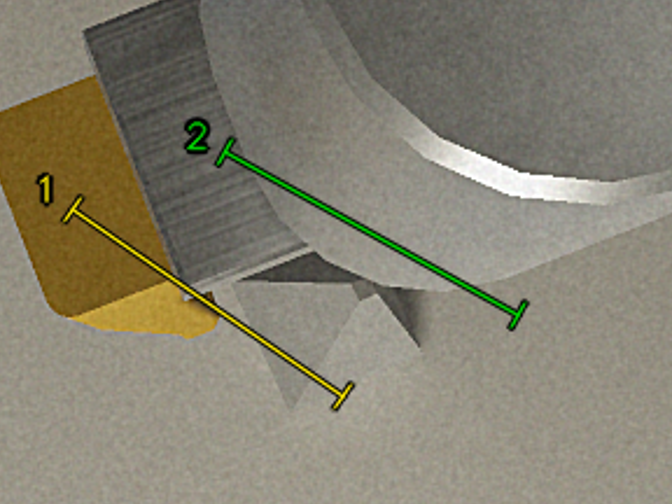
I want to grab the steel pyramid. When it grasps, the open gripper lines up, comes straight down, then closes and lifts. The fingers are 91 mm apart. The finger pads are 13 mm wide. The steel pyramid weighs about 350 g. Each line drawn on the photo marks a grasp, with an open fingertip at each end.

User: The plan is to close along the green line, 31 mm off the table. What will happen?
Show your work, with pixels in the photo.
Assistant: Open fingertips: (224, 152) and (518, 315)
Way in: clear.
The fingers overlap it by 7 mm from their tips.
They meet a corner or a slope.
That's too steep for friction to hold.
Answer: It slips out as the fingers close.
